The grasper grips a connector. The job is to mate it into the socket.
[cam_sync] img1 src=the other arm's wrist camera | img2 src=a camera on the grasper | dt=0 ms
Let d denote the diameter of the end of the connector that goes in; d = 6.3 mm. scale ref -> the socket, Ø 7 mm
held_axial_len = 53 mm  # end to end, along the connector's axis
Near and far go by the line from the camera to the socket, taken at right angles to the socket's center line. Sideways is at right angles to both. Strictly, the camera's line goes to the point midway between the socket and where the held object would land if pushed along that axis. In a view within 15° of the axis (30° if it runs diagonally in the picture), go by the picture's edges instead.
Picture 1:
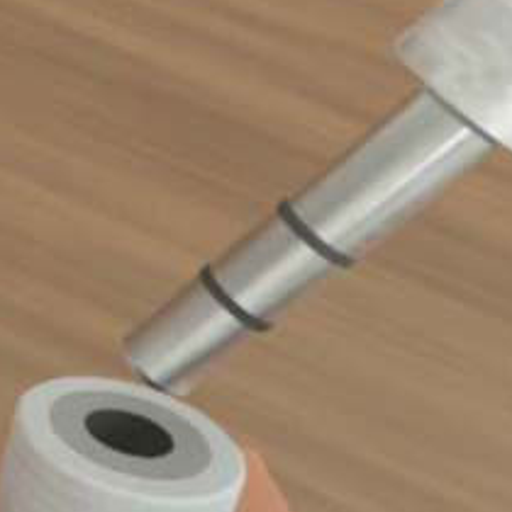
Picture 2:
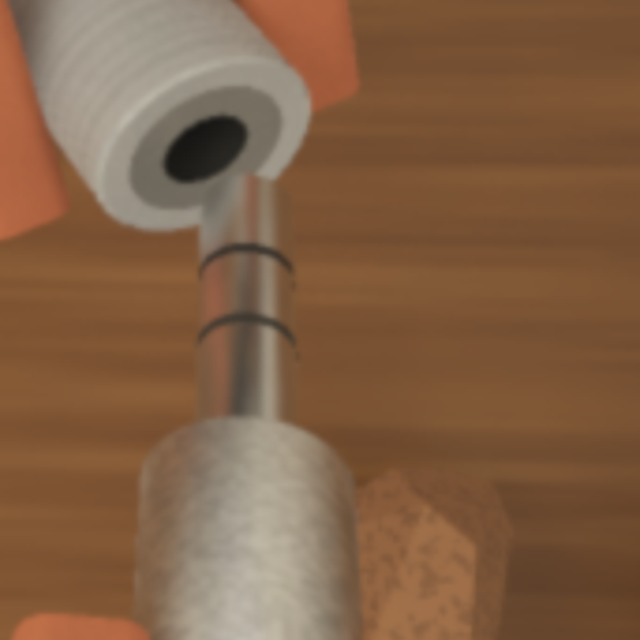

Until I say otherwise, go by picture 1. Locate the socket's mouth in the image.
(128, 433)

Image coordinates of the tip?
(146, 370)

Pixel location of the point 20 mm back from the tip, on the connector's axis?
(351, 203)

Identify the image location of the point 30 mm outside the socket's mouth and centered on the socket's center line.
(223, 96)

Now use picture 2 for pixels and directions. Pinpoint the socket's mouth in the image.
(205, 149)

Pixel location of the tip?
(246, 199)

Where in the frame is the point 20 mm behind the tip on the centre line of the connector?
(246, 381)

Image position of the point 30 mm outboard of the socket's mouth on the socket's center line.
(430, 430)

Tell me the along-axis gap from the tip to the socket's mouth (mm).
6 mm

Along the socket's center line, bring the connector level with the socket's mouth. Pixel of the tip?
(205, 148)

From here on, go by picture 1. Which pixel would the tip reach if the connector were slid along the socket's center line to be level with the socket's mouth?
(128, 434)

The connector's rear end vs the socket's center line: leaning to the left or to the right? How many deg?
right, 29.3°

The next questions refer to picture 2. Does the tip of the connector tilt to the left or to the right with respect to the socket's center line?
right
